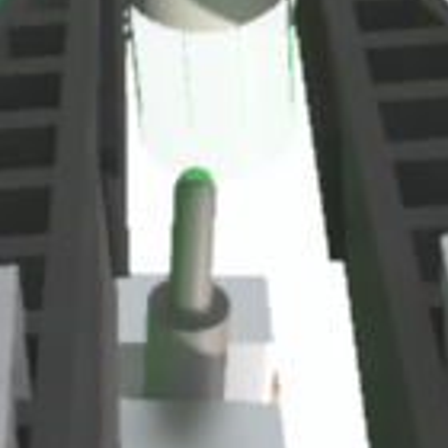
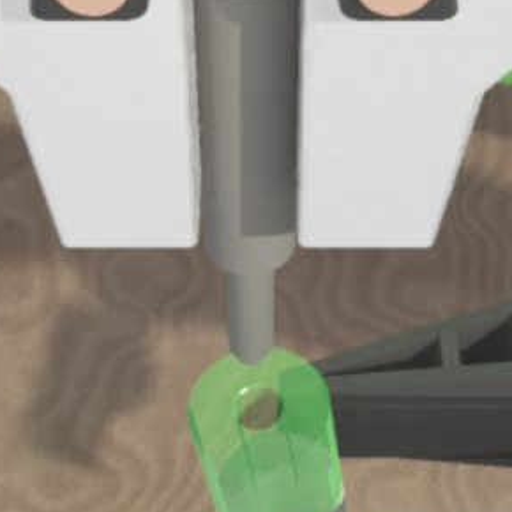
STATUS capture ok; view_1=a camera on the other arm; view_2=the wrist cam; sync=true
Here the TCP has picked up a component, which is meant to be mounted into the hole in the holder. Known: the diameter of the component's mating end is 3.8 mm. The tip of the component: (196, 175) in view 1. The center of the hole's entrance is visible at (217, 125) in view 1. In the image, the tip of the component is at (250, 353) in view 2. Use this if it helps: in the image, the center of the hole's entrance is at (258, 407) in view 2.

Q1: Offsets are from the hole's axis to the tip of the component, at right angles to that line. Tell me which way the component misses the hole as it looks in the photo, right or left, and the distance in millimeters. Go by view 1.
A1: Left, 2.1 millimeters
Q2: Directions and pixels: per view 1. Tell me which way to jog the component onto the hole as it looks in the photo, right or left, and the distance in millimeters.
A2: Right, 2.1 millimeters
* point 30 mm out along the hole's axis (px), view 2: (206, 188)
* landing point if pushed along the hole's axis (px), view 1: (191, 127)
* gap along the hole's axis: 5.4 mm
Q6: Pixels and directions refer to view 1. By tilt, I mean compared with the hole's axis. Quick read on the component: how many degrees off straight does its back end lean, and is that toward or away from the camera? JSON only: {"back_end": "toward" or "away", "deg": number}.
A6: {"back_end": "toward", "deg": 6.7}
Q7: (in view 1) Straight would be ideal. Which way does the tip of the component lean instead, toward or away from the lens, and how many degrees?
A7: Away from the lens, 6.7°
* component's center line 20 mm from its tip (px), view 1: (185, 359)
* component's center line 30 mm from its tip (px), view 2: (247, 78)
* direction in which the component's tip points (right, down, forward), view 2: [0.00, 0.70, 0.71]
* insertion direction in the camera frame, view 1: [-0.09, -0.78, -0.62]
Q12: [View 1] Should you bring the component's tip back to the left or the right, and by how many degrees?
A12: The left, 6.6°
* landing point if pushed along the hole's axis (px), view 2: (258, 387)
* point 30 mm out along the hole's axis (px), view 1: (236, 370)
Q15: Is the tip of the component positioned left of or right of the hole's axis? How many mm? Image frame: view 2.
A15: right, 0.4 mm
